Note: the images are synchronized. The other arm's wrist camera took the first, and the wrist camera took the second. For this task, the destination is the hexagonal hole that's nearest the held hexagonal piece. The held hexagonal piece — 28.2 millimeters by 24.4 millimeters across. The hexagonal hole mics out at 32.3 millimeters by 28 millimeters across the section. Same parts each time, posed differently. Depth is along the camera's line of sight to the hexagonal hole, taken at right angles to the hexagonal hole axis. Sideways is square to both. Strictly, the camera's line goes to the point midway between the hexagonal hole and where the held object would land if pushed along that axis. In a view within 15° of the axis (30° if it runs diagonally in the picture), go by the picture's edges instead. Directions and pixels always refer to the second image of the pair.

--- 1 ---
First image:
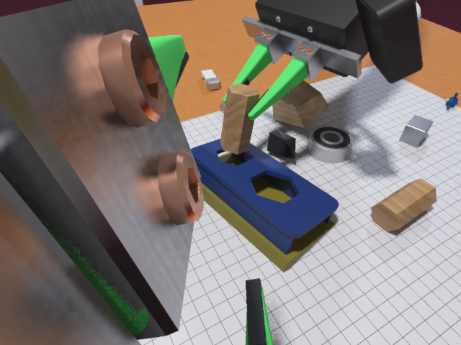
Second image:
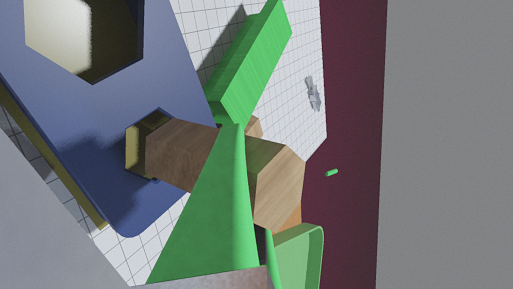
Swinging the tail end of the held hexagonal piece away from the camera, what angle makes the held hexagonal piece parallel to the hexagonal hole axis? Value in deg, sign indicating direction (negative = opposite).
0
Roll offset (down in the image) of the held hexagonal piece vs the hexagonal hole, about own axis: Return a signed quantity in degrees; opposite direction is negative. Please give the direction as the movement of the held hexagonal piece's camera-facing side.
0
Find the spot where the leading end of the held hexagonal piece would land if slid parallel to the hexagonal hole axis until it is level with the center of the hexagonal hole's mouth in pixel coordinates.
[157, 146]
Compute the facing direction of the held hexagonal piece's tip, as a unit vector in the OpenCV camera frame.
[-0.75, -0.19, 0.63]

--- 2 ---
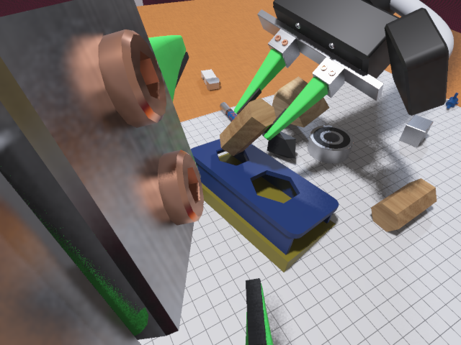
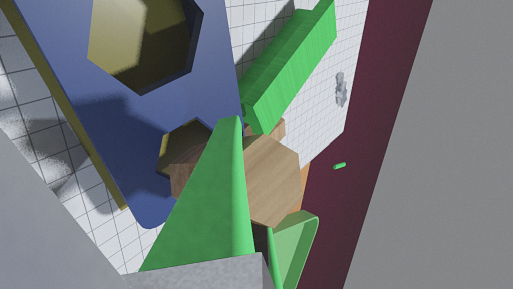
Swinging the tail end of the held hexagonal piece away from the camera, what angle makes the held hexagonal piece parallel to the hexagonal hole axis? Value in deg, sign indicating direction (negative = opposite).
+30
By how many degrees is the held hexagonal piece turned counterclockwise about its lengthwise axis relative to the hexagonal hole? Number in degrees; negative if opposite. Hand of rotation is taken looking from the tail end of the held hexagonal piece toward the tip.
+4
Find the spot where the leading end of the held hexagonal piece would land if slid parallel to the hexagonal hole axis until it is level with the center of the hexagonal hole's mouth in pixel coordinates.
[186, 167]
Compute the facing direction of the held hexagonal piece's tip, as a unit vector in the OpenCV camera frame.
[-0.52, 0.06, 0.85]

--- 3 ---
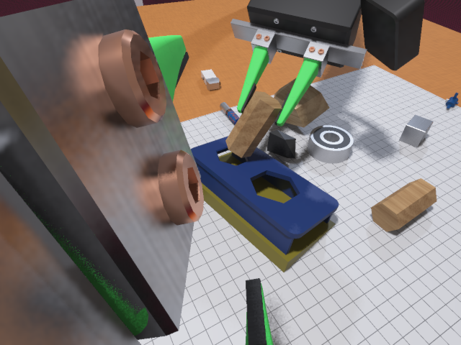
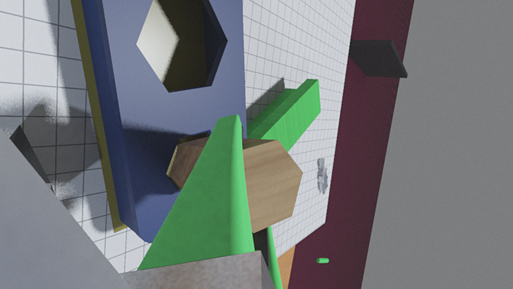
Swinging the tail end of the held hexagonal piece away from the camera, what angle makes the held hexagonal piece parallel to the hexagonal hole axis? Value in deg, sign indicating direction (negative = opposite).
+20
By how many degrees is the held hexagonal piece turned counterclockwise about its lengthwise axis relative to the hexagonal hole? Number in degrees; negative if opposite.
+1
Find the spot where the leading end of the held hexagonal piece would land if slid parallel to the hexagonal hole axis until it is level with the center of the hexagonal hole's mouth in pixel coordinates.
[190, 162]
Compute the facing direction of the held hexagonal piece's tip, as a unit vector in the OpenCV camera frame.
[-0.49, -0.04, 0.87]

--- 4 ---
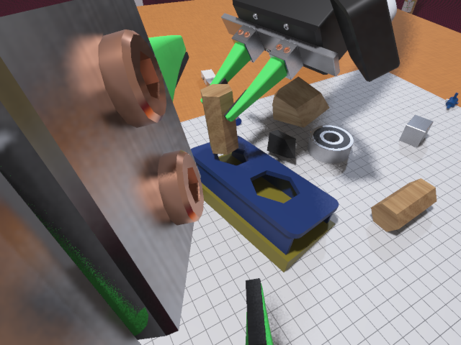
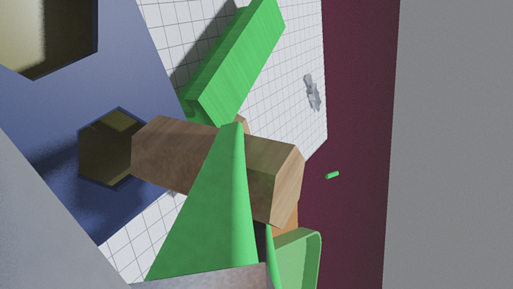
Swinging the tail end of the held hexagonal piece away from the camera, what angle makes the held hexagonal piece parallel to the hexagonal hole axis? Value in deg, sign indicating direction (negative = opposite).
-13
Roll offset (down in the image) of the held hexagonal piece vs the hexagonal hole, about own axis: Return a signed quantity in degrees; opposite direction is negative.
0
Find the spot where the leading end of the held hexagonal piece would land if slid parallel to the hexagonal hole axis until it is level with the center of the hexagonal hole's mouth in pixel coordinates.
[141, 144]
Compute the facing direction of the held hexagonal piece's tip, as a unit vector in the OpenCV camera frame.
[-0.87, -0.20, 0.44]
